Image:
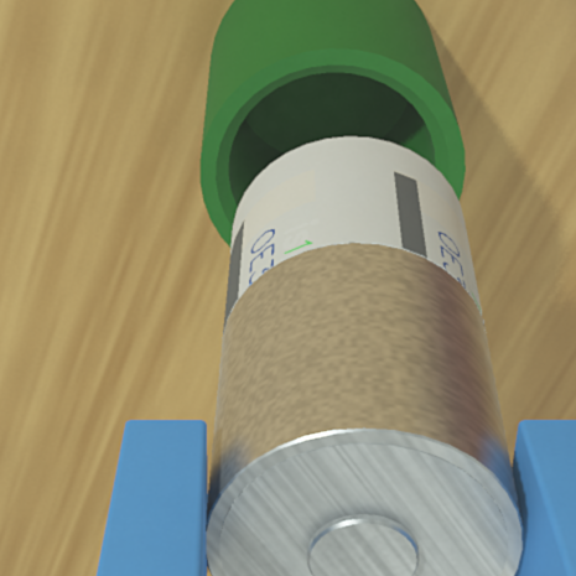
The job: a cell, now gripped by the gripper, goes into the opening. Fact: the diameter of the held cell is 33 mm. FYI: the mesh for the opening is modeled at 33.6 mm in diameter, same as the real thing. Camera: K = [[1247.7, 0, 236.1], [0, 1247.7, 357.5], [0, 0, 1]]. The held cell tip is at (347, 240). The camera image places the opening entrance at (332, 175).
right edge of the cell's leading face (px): (464, 229)
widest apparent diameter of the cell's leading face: 232 px
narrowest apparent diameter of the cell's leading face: 196 px
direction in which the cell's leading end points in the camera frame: [0.05, -0.60, 0.79]
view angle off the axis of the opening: 27°
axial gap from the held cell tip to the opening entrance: 26.4 mm
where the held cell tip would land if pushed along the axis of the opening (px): (339, 157)
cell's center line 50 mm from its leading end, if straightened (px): (371, 466)

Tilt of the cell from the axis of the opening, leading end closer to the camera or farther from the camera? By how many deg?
closer, 2°

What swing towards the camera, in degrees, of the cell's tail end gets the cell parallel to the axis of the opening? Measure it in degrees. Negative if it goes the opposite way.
2

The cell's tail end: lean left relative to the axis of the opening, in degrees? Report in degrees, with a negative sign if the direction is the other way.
2

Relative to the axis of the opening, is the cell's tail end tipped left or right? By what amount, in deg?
left, 2°

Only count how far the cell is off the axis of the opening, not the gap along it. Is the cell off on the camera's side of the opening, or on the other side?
the camera's side
